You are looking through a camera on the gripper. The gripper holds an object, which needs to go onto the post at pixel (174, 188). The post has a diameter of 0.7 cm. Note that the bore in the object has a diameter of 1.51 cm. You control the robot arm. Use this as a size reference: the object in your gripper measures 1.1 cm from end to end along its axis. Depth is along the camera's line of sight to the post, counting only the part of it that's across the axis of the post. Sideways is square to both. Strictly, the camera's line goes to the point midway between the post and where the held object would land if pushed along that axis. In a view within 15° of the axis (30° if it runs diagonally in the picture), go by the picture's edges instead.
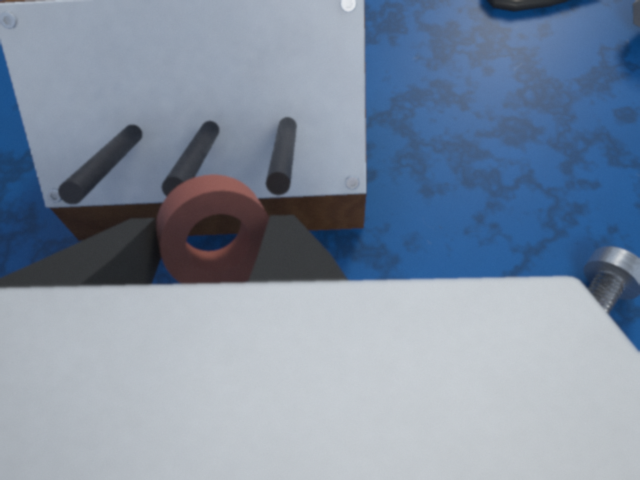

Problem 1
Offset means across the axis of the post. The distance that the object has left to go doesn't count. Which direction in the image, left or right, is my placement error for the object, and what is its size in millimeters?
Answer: Right, 13 mm
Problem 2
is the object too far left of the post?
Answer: no
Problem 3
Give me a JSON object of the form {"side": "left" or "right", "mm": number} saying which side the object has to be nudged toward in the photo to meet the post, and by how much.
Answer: {"side": "left", "mm": 13}
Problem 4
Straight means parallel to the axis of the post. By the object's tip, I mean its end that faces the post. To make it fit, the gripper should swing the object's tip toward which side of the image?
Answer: Right
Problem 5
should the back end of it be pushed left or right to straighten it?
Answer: left
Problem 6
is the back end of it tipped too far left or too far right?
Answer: right
